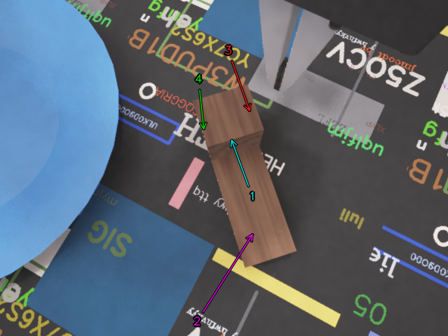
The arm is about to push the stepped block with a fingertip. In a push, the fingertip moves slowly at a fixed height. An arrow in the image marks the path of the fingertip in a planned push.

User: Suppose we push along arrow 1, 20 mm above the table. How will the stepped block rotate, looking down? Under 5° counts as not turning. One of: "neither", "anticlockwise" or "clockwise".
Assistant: neither
